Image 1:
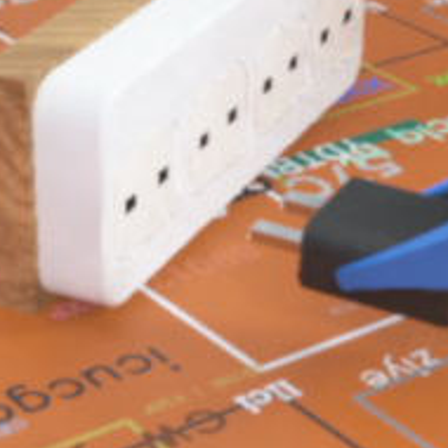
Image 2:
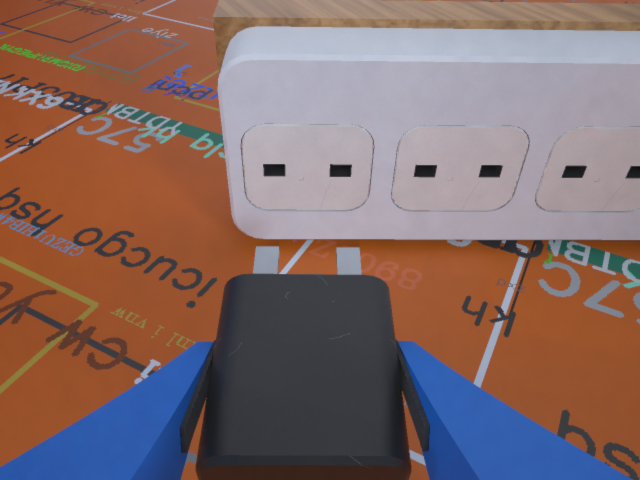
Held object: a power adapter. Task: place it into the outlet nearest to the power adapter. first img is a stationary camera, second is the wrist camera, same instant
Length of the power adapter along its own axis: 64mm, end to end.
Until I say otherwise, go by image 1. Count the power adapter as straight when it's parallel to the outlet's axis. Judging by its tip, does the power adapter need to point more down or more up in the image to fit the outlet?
down
